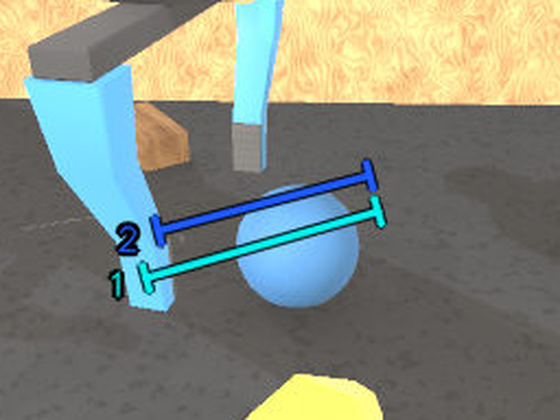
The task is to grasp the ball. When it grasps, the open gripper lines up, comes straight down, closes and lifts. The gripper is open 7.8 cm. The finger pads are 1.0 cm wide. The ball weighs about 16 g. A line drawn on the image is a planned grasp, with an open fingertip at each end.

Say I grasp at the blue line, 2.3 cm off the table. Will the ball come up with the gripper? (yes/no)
no
